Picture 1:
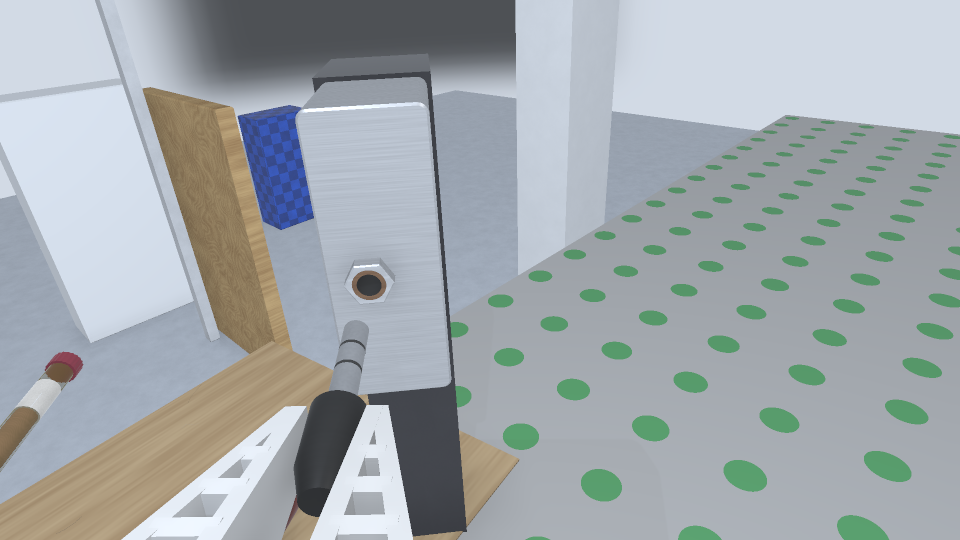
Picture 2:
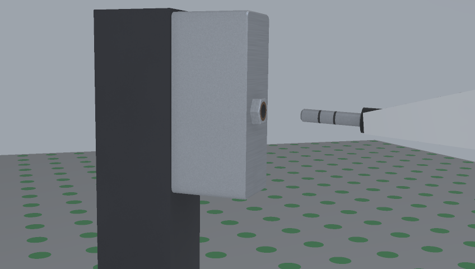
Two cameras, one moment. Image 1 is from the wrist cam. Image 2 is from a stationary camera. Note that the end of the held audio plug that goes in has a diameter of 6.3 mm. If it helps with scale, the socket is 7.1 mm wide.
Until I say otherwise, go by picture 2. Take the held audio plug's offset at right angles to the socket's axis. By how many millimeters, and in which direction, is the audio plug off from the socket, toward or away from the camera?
1.6 mm toward the camera

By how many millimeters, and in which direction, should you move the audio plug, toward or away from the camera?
1.6 mm away from the camera

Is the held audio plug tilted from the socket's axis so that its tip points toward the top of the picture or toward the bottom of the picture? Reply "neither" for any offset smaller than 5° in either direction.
neither

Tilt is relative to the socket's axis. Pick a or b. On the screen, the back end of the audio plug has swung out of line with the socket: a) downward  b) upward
a

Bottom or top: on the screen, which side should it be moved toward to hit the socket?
top
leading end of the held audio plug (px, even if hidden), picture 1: [357, 328]
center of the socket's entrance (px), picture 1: [369, 285]
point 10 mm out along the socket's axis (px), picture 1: [366, 303]
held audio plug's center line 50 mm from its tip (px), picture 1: [322, 492]
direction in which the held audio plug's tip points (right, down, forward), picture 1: [-0.07, -0.50, 0.86]
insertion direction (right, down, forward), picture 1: [-0.10, -0.47, 0.88]
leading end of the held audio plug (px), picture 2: [301, 115]
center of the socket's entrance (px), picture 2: [263, 111]
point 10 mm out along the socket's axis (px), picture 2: [282, 112]
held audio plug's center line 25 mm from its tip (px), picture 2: [352, 119]
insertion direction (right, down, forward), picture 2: [-0.93, -0.05, 0.35]
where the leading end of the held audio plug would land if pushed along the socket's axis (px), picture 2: [262, 113]
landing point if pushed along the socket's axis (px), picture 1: [363, 288]

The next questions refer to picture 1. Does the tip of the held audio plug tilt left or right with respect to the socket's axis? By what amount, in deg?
right, 1°
